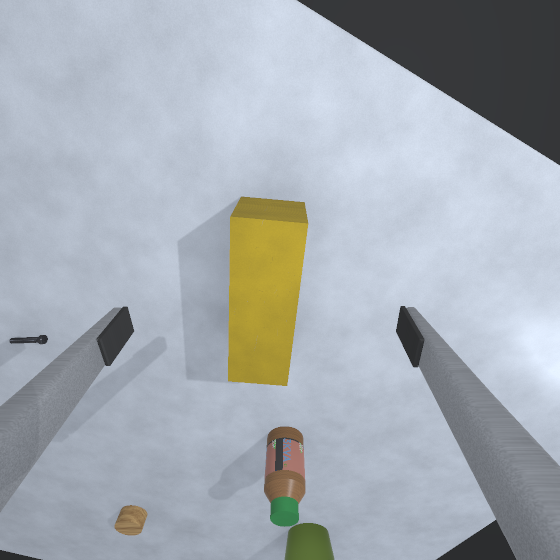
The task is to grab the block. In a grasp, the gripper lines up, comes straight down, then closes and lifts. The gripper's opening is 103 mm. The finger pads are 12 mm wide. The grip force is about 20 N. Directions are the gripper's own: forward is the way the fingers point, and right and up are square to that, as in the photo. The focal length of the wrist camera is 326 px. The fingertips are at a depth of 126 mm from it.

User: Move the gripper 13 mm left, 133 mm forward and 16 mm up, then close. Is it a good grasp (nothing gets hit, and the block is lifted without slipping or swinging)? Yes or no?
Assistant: No
